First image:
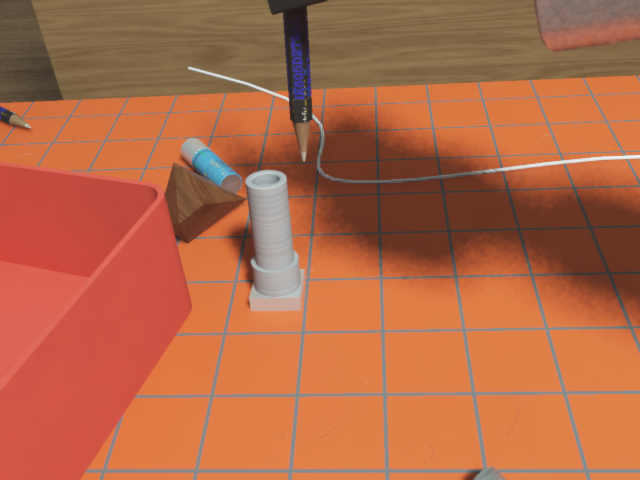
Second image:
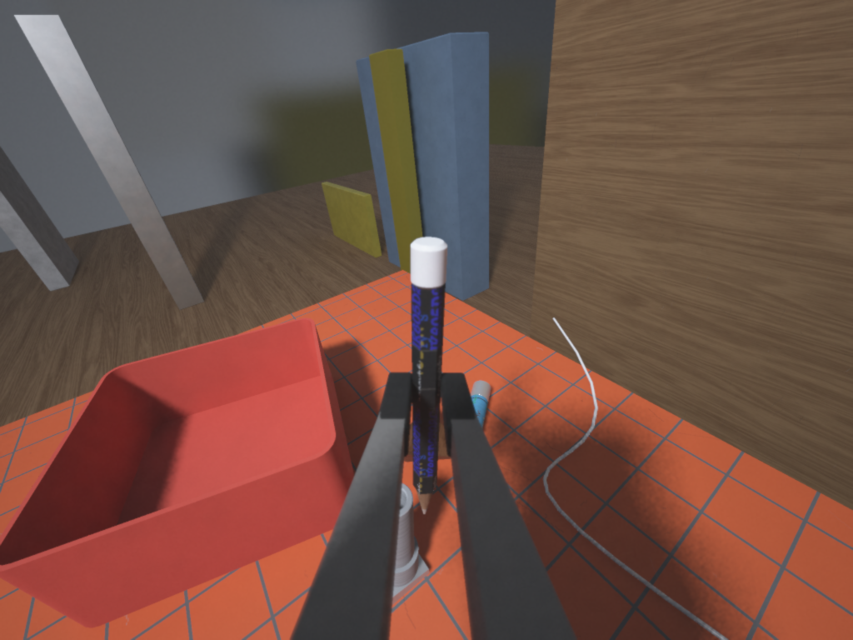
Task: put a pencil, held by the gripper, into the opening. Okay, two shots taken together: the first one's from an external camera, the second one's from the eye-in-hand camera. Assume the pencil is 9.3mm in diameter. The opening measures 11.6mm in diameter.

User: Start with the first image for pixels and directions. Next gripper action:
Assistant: Shift the pencil 17 mm left and 3 mm toward the camera. Then guide it straight in.
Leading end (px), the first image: (303, 161)
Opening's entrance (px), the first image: (265, 178)
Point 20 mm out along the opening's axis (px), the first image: (260, 134)
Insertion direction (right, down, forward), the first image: [0.06, 0.85, 0.52]
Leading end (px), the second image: (424, 513)
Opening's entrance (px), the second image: (393, 498)
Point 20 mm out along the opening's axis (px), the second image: (391, 468)
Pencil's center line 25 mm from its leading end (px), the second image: (425, 473)
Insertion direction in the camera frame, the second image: [0.00, 0.87, 0.49]
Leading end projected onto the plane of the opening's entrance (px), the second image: (424, 520)
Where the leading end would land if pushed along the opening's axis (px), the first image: (304, 171)
